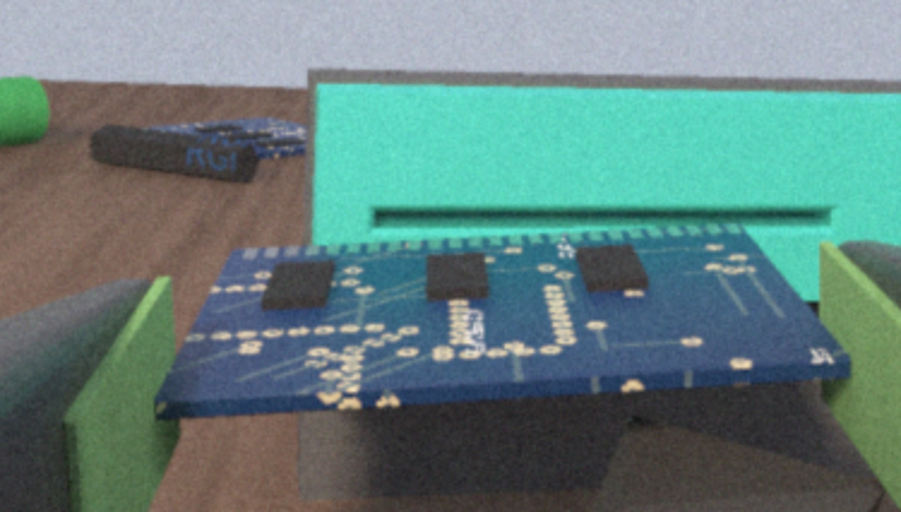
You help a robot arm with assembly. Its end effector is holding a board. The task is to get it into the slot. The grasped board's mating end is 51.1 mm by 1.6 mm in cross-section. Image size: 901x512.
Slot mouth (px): (611, 220)
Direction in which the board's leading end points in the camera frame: [-0.10, -0.13, 0.99]
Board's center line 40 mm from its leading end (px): (508, 377)
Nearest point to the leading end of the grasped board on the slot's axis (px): (632, 238)
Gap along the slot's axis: 9.3 mm
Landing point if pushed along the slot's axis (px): (477, 224)
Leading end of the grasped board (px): (490, 243)
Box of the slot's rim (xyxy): [376, 211, 831, 229]

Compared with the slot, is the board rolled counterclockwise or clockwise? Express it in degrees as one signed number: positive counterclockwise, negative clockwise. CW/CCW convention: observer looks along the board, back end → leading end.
4
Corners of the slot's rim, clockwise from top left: (377, 211), (831, 211), (830, 228), (376, 229)

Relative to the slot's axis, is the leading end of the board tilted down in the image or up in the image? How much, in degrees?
Up, 1 degree

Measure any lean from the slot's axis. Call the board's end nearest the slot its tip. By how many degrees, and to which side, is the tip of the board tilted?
7° to the right
